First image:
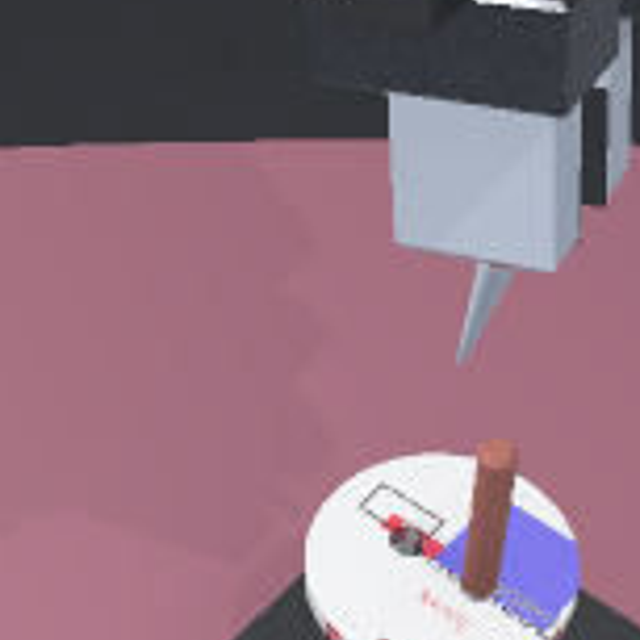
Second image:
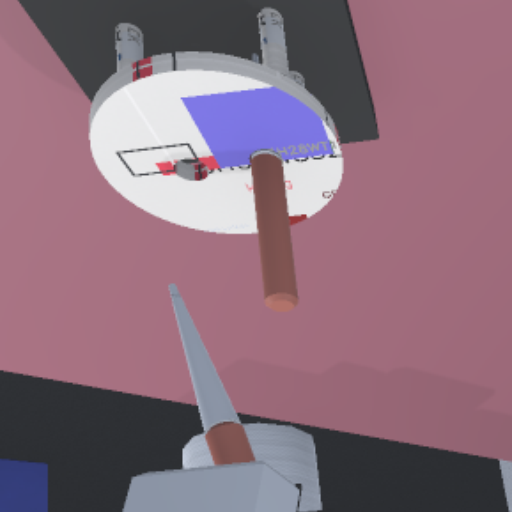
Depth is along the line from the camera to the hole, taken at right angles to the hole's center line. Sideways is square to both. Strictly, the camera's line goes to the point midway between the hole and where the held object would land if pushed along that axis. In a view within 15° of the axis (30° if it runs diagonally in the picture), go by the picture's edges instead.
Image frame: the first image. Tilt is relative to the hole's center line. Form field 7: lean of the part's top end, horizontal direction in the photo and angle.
Right, 8.2°
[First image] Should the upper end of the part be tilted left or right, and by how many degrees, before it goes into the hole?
Left, 8.2 degrees
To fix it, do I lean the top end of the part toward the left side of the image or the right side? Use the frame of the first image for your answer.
Left side
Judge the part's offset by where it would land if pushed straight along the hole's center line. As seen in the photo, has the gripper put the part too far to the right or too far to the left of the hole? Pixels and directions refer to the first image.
It has put it too far to the right.
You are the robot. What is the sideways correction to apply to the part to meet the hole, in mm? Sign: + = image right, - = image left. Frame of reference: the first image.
-6.0 mm
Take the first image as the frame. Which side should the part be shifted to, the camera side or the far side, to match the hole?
The camera side, 10.4 mm.
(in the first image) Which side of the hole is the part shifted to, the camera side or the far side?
The far side, 10.4 mm.
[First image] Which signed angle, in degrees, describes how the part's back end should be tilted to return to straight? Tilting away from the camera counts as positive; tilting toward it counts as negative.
+10.1°
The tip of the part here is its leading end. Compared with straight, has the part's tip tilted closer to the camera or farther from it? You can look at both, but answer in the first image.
Farther from the camera.
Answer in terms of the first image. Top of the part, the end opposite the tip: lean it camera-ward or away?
Away
